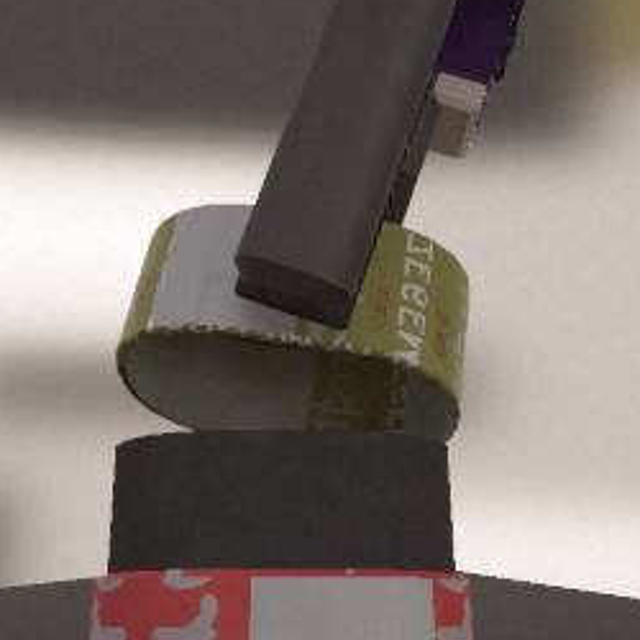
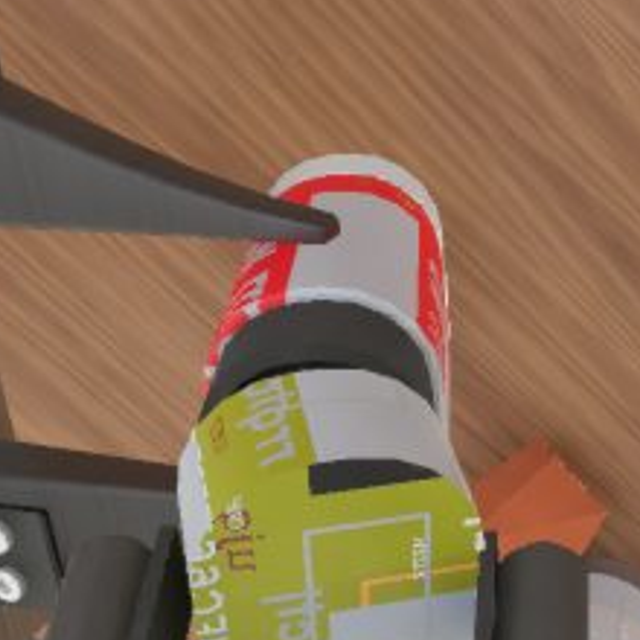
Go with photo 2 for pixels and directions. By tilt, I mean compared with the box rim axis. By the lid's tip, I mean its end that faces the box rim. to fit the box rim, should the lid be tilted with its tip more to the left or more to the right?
right
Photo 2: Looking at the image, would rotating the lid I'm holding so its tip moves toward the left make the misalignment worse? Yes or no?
Yes
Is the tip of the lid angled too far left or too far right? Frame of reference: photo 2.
Too far left
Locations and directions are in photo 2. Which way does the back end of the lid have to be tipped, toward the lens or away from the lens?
Toward the lens
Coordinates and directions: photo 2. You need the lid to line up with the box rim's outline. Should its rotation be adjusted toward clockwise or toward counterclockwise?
It should be adjusted toward counterclockwise.
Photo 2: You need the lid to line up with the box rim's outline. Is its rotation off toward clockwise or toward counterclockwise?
It's off toward clockwise.
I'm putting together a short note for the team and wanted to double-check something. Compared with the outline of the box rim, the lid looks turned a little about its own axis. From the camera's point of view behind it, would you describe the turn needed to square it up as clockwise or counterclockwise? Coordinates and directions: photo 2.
Counterclockwise
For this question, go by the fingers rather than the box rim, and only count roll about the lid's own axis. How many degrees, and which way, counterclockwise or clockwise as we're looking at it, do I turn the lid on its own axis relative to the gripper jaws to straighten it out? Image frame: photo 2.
2 degrees counterclockwise
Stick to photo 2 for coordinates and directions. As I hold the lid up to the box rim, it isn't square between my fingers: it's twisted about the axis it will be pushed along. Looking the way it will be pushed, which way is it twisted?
Clockwise
